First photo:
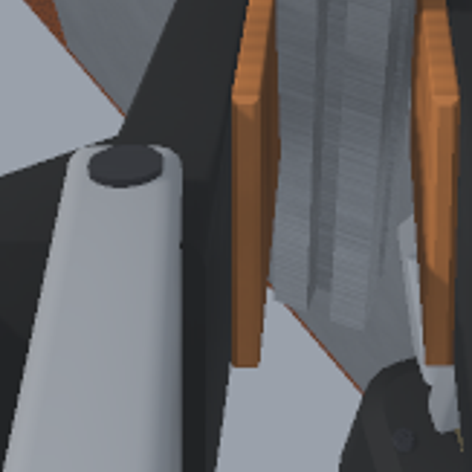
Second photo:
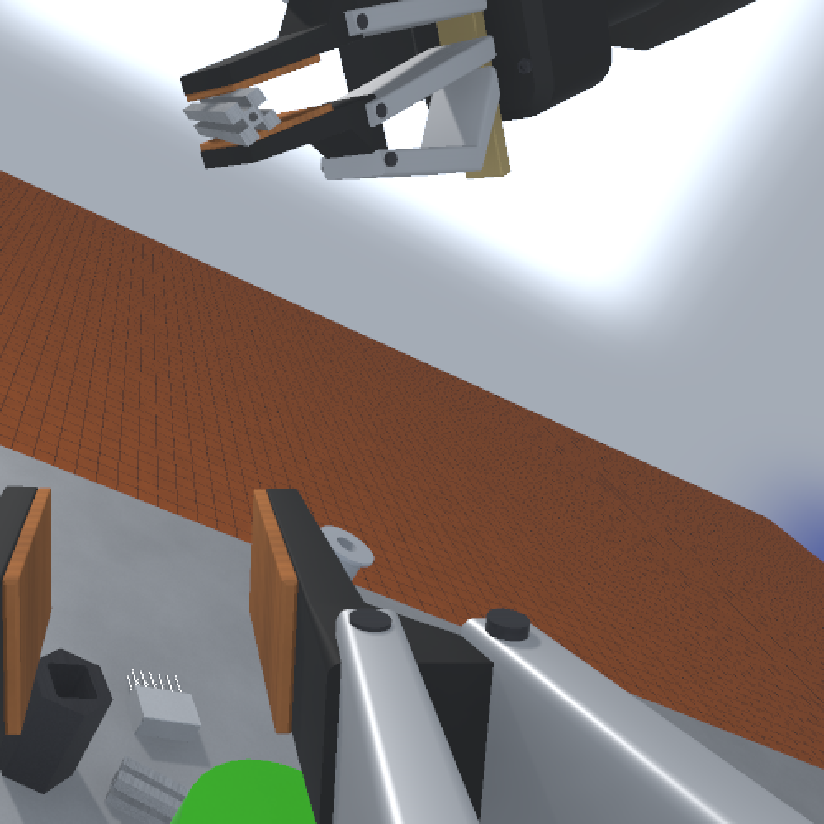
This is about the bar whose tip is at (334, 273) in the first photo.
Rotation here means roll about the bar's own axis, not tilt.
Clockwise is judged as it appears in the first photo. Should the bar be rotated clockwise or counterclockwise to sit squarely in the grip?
counterclockwise
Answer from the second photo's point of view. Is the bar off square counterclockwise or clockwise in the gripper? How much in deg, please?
19 deg counterclockwise
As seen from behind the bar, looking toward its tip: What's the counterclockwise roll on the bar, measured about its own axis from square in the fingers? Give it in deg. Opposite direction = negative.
-19
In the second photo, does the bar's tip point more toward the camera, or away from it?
toward
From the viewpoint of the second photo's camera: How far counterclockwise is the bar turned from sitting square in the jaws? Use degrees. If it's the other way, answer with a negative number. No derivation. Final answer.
19
